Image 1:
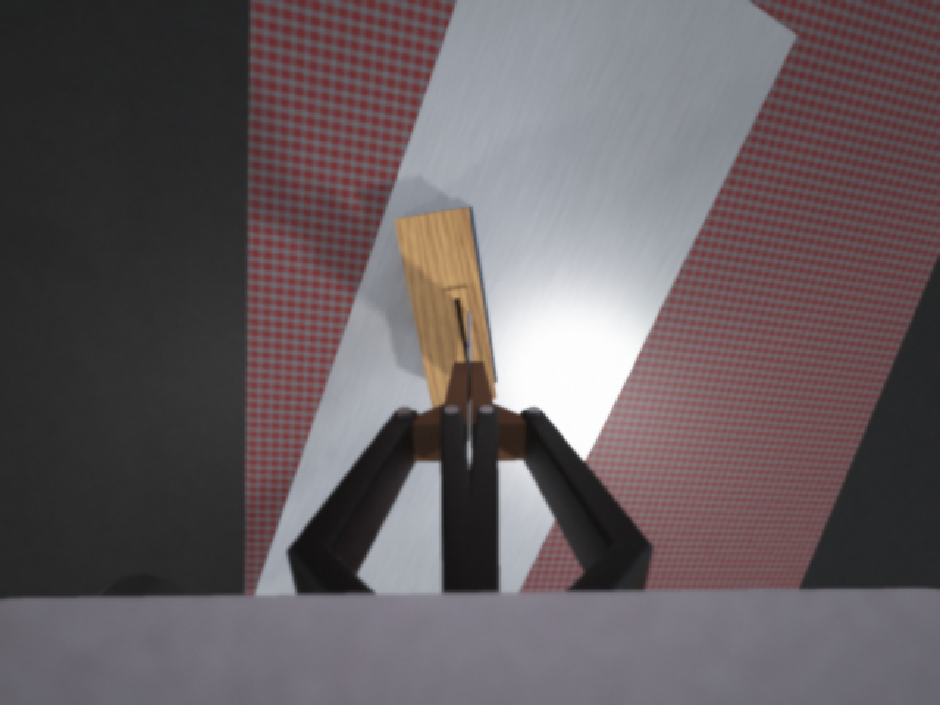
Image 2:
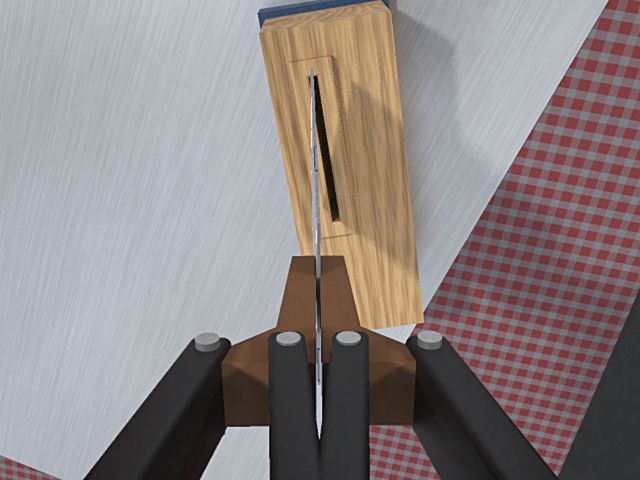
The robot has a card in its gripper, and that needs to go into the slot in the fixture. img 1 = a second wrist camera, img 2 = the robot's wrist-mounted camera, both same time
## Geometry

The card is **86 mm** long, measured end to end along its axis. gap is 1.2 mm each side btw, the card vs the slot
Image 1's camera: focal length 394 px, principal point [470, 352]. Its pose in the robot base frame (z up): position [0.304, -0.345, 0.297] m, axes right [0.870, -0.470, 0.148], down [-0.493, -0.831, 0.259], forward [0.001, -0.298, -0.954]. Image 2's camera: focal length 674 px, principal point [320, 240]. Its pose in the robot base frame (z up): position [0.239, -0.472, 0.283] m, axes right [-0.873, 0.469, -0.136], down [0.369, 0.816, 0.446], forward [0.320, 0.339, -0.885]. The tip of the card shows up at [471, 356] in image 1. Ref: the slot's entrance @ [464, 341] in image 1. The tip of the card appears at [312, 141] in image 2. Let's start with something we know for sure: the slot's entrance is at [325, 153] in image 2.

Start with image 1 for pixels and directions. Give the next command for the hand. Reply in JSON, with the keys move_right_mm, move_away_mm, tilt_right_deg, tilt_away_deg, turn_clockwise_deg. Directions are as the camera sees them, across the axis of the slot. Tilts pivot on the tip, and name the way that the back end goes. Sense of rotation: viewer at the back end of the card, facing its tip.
{"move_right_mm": -4.8, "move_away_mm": -7.4, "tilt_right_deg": 1, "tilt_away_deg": 12, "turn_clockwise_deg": -9}
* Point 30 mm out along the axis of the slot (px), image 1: [463, 354]
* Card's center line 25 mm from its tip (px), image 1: [470, 361]
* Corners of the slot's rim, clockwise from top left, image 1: [454, 298], [459, 297], [473, 380], [468, 381]
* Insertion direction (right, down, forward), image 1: [0.00, -0.28, 0.96]
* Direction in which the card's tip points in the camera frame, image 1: [0.02, -0.09, 1.00]
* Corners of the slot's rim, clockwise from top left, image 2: [308, 77], [317, 76], [340, 222], [332, 223]
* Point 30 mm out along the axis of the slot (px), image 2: [326, 182]
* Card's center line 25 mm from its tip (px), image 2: [313, 180]
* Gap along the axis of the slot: 10.4 mm
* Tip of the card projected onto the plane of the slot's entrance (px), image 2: [312, 133]
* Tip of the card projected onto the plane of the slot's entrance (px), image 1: [471, 352]
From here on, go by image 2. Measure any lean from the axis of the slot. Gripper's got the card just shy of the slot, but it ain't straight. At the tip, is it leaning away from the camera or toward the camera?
Toward
